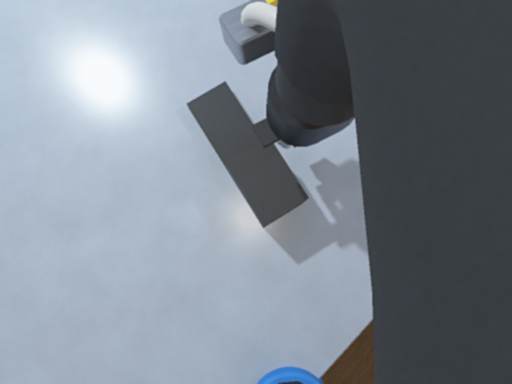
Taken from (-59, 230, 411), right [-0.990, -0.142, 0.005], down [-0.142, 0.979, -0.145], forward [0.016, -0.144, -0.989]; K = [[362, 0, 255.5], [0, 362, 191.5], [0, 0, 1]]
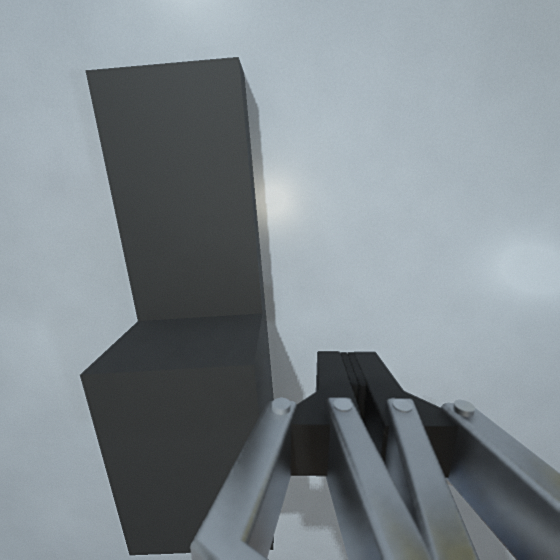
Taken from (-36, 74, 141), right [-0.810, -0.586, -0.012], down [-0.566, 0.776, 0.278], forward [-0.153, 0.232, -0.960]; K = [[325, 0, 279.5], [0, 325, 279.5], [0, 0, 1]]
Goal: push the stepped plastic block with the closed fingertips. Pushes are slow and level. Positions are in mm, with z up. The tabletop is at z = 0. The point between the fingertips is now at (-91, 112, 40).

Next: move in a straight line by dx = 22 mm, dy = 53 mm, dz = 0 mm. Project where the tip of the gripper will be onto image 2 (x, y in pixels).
(211, 441)

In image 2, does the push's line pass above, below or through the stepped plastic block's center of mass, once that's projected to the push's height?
Below it

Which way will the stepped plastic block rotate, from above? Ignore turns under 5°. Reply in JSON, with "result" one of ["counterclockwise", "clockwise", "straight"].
{"result": "clockwise"}

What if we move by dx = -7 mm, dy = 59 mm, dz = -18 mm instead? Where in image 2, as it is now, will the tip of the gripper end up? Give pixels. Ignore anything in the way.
(267, 451)

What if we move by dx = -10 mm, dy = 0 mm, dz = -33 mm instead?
(350, 343)

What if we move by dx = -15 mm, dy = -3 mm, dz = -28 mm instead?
(364, 348)

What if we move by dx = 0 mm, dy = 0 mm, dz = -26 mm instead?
(334, 338)

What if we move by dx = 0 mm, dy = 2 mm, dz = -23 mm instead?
(332, 344)
